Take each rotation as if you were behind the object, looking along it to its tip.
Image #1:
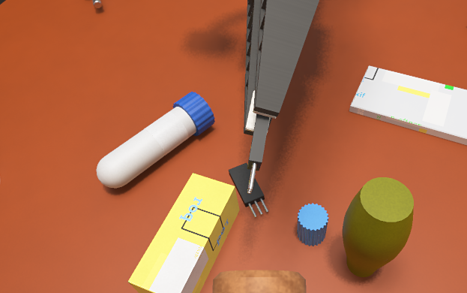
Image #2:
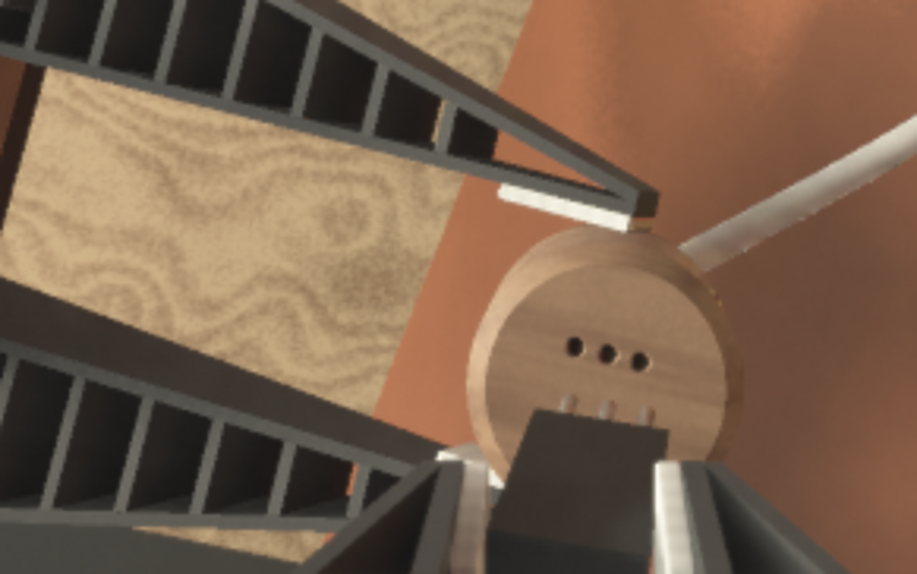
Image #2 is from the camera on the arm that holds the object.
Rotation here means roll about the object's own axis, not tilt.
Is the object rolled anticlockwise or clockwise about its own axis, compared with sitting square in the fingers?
Clockwise
